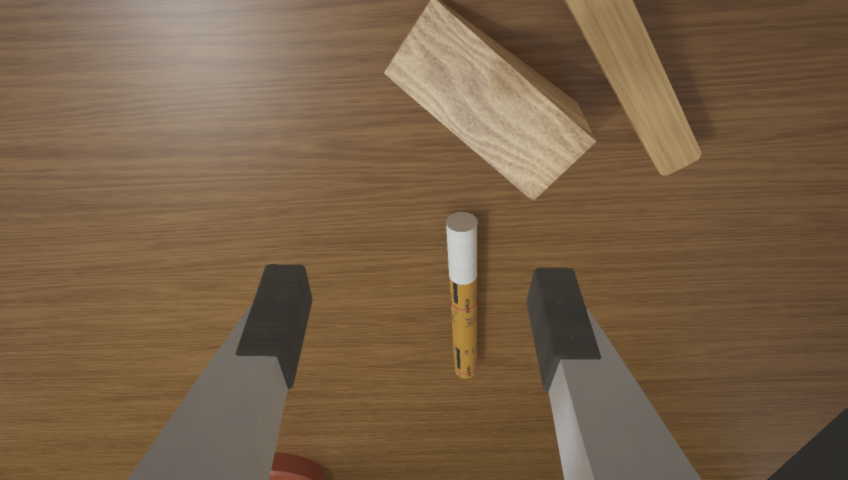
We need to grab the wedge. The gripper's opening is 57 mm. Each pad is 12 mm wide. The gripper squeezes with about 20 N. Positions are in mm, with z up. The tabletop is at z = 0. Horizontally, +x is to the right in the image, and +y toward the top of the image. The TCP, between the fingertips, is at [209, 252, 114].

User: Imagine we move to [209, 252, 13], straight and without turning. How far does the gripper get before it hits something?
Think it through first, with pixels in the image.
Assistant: Path of the gripper's tip: [419, 284] to [422, 101]
Height above the table: 114 mm to 13 mm
After 91 mm, a finger hits the wedge at [514, 129].
Answer: About 91 mm
